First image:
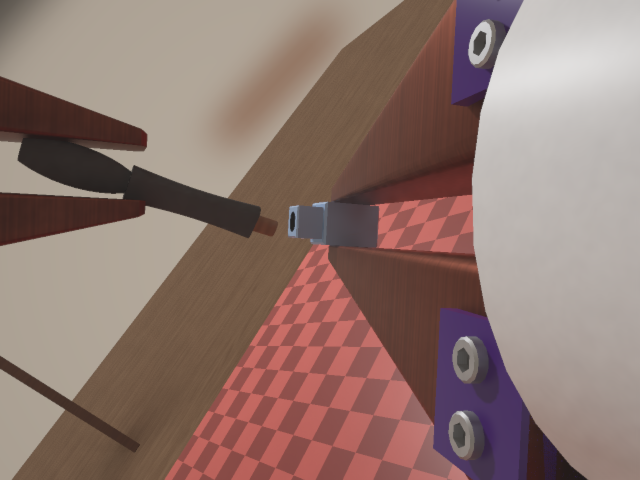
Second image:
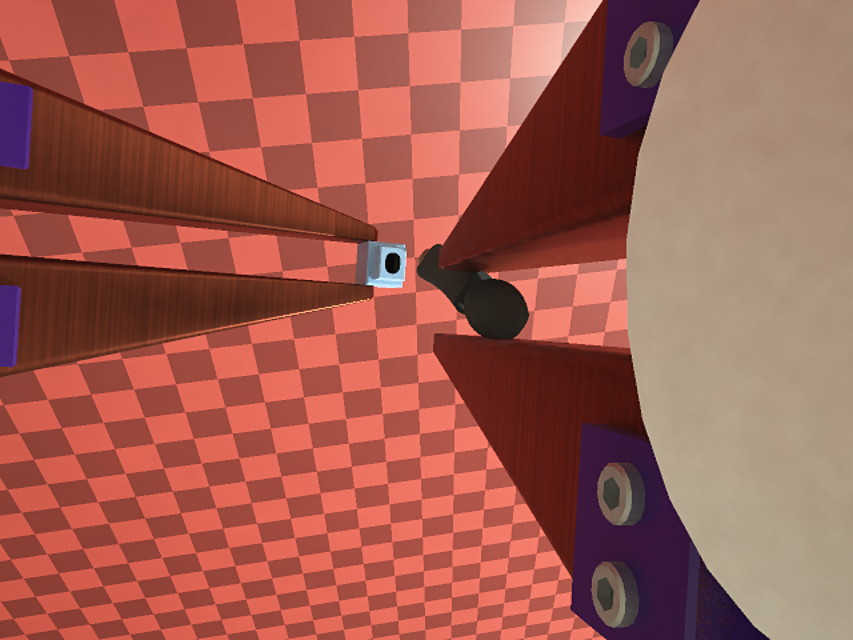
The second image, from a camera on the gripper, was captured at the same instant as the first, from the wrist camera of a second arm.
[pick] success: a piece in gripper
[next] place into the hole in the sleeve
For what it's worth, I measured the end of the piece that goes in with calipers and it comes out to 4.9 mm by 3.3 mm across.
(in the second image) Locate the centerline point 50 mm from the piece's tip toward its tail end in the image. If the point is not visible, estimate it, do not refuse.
x=488, y=304

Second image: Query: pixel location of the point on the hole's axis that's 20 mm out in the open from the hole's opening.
x=413, y=259

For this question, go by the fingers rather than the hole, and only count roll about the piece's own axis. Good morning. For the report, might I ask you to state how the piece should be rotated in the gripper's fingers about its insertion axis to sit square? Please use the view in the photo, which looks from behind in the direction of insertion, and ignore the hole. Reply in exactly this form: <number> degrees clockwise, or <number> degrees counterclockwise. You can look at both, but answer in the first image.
30.2 degrees counterclockwise

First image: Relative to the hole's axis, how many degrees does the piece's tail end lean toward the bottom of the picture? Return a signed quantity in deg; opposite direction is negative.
-13.2

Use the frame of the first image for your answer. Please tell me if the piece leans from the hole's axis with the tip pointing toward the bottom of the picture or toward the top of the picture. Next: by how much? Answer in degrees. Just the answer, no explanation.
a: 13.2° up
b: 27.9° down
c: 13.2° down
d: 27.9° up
c

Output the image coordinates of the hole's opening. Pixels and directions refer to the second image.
x=392, y=263

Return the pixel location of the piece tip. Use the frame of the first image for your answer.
x=274, y=229

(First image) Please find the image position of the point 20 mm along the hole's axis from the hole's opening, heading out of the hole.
x=219, y=216

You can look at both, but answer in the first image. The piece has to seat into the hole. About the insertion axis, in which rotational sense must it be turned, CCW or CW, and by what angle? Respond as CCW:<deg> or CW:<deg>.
CCW:30.0

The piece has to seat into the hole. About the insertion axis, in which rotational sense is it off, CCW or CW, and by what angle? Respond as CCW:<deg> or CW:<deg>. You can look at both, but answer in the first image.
CW:30.0

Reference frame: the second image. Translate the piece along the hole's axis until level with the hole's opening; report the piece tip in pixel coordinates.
x=423, y=257

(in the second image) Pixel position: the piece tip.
x=426, y=257

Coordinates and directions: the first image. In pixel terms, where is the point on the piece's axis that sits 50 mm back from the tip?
x=89, y=170

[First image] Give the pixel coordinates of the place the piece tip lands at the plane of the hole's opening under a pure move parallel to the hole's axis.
x=282, y=229

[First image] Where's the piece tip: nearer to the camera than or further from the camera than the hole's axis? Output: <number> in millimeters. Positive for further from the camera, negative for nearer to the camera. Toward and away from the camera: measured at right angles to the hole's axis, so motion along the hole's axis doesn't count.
8.1

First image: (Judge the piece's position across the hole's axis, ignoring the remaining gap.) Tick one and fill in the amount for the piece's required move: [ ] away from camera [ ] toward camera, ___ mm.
Toward camera, 8.1 mm

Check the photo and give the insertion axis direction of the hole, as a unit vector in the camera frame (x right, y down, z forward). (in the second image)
[-0.28, -0.04, 0.96]

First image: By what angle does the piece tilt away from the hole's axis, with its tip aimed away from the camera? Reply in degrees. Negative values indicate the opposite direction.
1.0

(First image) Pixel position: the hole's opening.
x=292, y=221

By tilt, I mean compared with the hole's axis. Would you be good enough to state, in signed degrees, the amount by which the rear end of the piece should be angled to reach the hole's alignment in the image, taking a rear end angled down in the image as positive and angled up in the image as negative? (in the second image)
-12.5°

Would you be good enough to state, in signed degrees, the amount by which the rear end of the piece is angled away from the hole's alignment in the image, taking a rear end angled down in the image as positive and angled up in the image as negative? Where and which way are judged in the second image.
+12.5°
